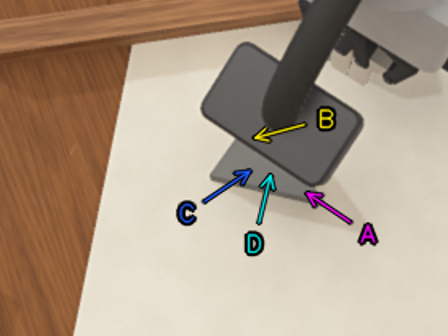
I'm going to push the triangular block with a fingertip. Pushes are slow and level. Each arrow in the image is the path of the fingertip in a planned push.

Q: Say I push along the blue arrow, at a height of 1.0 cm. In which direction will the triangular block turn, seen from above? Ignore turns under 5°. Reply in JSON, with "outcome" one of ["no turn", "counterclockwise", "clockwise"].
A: {"outcome": "clockwise"}
